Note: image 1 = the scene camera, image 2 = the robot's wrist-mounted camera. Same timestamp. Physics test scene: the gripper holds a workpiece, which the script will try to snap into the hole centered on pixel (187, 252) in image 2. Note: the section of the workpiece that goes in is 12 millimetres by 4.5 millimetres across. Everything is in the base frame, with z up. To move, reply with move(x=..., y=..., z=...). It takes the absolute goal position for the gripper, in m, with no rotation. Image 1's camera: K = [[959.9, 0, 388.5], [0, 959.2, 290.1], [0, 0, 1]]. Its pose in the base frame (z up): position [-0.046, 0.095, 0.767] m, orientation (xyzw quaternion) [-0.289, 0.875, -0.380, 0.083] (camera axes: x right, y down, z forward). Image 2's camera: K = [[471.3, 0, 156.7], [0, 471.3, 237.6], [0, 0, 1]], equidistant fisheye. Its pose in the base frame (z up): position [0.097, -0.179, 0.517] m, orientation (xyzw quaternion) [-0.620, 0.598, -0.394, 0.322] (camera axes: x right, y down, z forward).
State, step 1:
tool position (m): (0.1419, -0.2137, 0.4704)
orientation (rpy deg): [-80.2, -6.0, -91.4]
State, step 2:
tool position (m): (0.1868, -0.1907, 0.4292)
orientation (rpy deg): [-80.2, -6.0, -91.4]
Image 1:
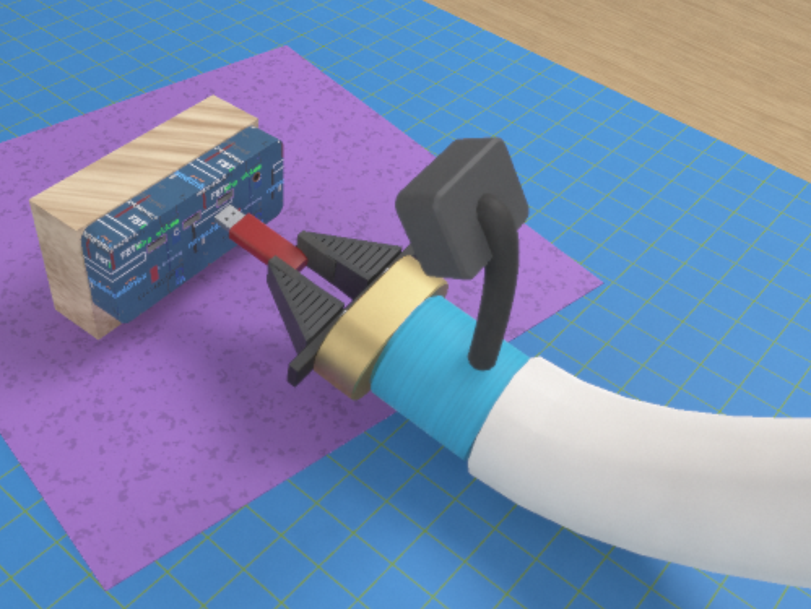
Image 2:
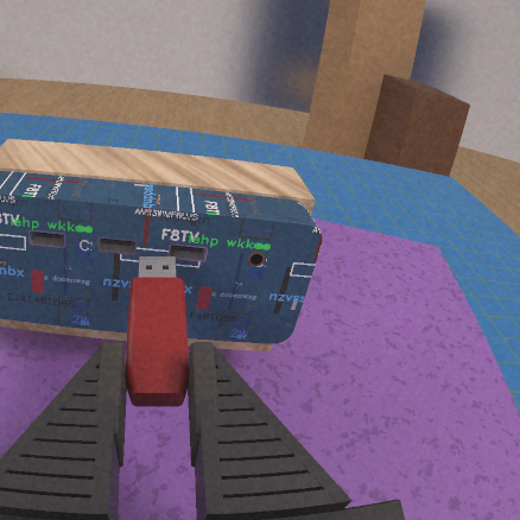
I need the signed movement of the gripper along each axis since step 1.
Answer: (0.0449, 0.0230, -0.0412)

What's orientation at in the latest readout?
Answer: [-80.2, -6.0, -91.4]
